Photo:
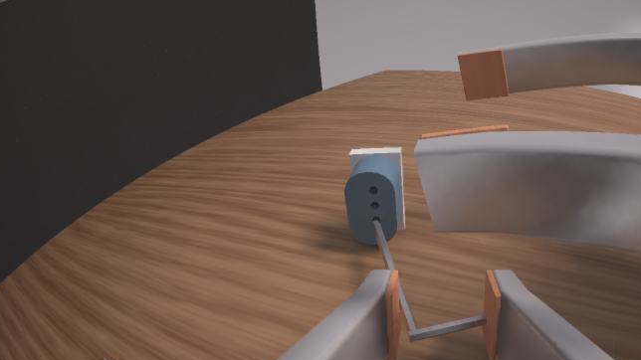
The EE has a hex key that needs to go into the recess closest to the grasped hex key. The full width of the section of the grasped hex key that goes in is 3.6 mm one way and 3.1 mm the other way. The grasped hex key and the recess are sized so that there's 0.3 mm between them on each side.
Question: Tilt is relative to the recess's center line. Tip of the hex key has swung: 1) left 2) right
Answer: 1
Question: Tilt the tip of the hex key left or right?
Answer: Right
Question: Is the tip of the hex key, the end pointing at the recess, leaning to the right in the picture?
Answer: No
